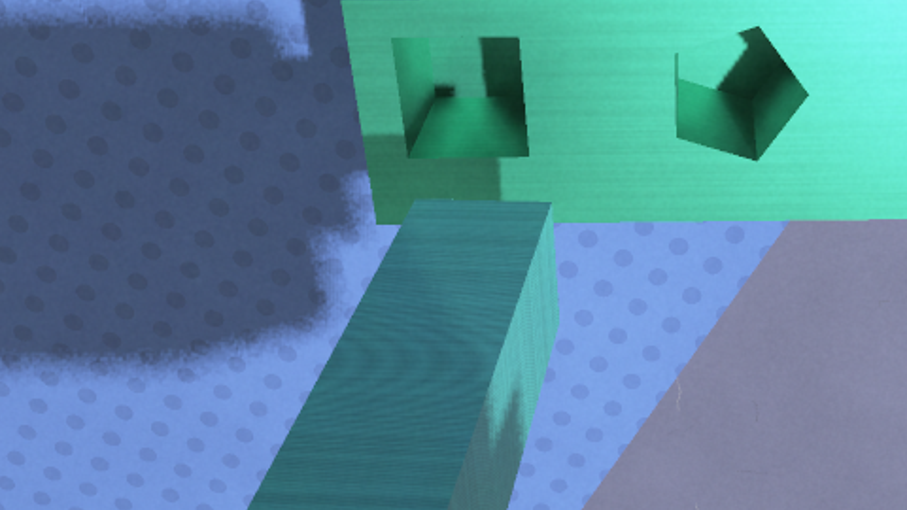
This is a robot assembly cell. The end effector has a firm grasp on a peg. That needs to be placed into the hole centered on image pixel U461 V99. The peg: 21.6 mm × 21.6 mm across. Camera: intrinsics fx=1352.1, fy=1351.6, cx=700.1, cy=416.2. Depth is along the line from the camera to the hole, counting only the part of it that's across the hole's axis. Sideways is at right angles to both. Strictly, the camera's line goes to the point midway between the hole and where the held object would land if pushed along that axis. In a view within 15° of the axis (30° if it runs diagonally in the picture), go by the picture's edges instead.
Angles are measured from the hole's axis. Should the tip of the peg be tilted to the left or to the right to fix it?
The tip should be tilted to the left.

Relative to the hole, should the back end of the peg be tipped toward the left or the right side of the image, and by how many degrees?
Toward the right side, 3 degrees

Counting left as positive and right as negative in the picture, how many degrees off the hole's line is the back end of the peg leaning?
3°

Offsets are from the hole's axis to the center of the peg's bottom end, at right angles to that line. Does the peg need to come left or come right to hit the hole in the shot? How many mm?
Left, 13 mm

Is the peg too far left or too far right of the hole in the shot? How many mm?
Right, 13 mm

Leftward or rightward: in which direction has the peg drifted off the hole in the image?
Rightward

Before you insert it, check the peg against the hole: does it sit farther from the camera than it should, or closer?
Farther

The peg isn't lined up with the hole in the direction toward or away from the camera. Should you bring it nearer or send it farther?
Nearer
